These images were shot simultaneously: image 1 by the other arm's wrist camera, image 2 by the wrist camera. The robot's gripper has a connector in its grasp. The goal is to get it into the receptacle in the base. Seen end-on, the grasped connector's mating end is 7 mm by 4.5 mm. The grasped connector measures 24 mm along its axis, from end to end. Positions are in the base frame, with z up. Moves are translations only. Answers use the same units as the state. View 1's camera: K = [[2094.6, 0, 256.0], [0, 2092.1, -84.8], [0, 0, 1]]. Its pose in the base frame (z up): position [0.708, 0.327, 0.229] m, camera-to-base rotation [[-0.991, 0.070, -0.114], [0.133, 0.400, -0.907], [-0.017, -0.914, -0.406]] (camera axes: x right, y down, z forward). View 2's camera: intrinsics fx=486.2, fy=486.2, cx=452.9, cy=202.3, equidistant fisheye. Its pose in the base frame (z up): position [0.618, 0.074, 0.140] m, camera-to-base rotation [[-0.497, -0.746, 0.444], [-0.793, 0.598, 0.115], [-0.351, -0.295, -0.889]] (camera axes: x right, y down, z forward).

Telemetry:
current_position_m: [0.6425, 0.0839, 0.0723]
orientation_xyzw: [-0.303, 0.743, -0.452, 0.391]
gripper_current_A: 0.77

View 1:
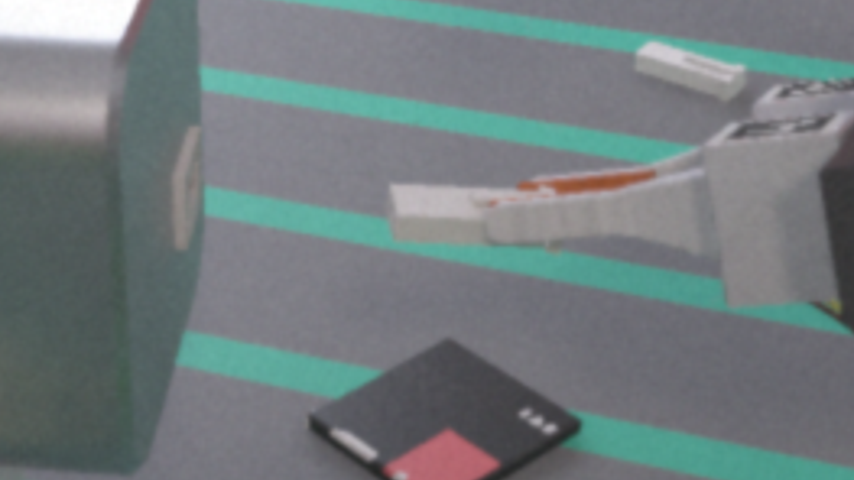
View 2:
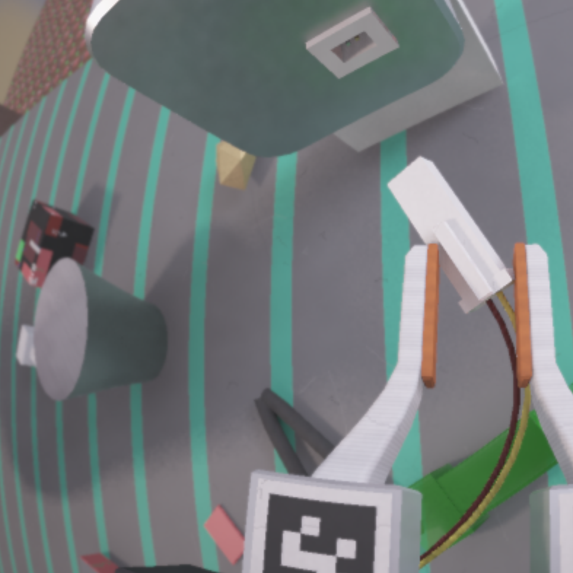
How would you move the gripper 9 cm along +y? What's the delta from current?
[0.0000, 0.0900, 0.0000]
